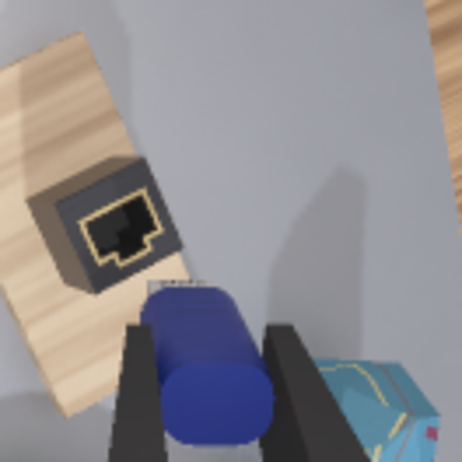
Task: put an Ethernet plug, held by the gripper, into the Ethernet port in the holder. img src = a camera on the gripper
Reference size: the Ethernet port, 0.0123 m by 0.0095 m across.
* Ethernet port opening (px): (121, 226)
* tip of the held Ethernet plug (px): (180, 298)
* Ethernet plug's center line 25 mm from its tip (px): (194, 339)
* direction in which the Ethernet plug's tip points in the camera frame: [0.00, -0.28, 0.96]
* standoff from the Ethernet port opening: 13.6 mm
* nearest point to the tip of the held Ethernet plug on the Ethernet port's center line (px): (148, 230)
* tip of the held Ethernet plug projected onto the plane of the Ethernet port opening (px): (152, 289)
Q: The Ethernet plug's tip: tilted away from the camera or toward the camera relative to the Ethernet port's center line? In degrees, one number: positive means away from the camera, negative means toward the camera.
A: +15
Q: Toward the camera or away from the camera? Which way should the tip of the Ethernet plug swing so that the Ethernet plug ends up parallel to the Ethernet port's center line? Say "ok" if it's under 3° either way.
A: toward
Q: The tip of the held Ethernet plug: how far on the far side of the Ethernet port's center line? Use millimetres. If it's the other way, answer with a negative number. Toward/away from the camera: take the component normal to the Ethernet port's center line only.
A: +8.7
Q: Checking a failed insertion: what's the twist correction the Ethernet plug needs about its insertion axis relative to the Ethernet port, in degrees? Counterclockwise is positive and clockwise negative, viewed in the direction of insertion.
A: 24°
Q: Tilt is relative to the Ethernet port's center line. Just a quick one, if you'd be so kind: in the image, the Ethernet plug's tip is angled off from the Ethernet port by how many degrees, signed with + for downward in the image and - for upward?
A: -12°
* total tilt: 19°
